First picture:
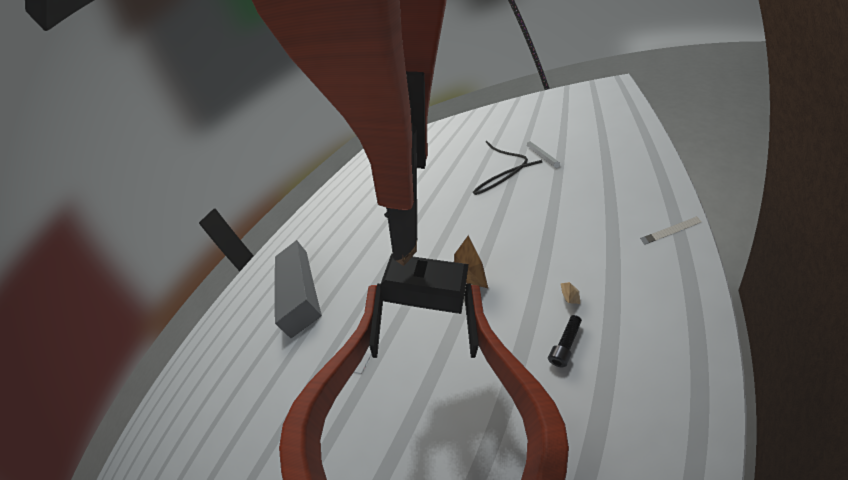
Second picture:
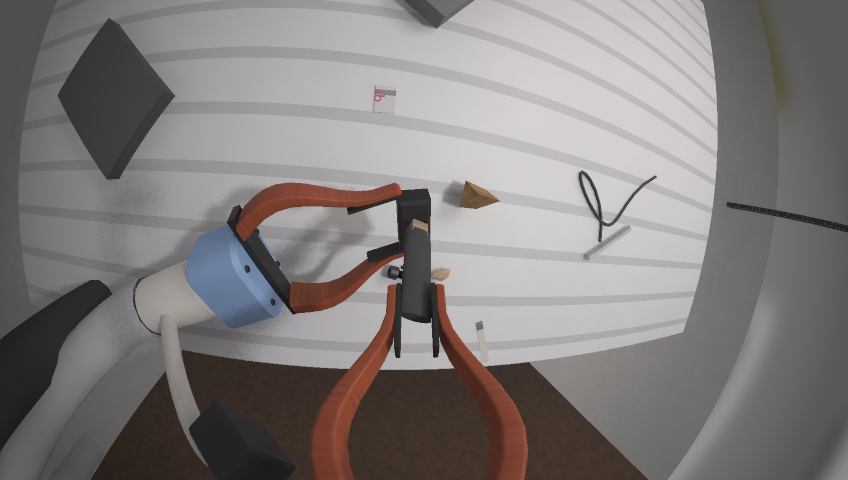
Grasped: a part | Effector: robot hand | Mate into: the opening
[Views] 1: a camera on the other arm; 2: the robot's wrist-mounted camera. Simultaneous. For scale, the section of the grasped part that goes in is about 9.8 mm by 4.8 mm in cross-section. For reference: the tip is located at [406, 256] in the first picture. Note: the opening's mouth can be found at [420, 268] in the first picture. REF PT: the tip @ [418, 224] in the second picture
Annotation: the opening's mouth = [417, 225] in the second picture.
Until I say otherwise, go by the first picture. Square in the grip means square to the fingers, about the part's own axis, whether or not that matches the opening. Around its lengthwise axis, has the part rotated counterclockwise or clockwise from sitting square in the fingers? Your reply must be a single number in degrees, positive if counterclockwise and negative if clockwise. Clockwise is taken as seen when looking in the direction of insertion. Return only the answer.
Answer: -26

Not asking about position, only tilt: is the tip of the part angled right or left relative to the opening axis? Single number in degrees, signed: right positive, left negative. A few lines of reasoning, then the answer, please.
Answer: Tip at [406, 256]
30 mm back along its center line: [403, 216]
If it were straight, that would be at [401, 206]
The difference has a component of 1.2 px right
At about 2.57 px/mm, that's 1.2 / 2.57 = 0.5 mm
Its tail end leans asin(0.5 / 30) = 1° that way, so its tip points left
Final answer: -1

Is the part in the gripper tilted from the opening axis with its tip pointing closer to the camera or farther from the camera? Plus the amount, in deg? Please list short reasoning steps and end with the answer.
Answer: Tip at [406, 256]
30 mm back along its center line: [403, 216]
If it were straight, that would be at [401, 206]
The difference has a component of 8.8 px closer to the camera
At about 1.67 px/mm, that's 8.8 / 1.67 = 5.3 mm
Its tail end leans asin(5.3 / 30) = 10° that way, so its tip points farther from the camera
Final answer: Farther, 10 degrees

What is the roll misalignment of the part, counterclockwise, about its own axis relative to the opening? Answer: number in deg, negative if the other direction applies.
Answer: -26
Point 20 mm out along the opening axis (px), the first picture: [419, 239]
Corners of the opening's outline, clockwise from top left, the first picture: [417, 259], [428, 261], [423, 277], [413, 276]
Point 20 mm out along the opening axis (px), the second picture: [422, 244]
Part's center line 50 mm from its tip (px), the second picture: [416, 288]
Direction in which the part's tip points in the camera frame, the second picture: [0.01, -0.67, 0.74]
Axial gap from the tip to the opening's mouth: 7.9 mm
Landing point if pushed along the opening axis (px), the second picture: [417, 216]
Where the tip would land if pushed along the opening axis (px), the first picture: [407, 267]
